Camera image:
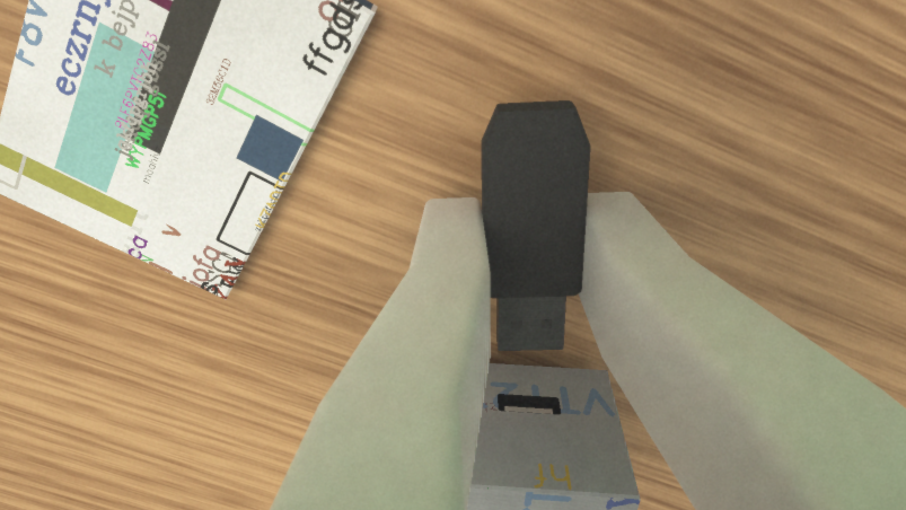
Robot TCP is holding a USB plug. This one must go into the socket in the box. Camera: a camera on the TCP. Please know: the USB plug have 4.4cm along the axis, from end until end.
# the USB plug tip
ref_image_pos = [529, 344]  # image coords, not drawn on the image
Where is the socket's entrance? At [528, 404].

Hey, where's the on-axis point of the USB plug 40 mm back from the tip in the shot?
[534, 133]

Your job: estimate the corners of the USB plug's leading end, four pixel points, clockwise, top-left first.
[496, 338], [560, 337], [563, 350], [497, 351]

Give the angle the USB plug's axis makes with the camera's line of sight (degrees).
58°

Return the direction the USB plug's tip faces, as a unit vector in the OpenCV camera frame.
[0.05, 0.89, 0.45]

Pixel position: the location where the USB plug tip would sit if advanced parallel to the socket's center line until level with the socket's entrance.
[519, 413]

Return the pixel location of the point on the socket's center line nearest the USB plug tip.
[539, 335]

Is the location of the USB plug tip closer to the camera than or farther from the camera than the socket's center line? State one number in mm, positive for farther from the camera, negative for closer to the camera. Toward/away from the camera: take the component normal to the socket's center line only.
-3.3

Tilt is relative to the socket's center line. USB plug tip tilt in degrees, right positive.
6

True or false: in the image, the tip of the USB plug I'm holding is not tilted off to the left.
True

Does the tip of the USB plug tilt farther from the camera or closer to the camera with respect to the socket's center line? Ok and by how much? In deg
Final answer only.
Closer, 5°
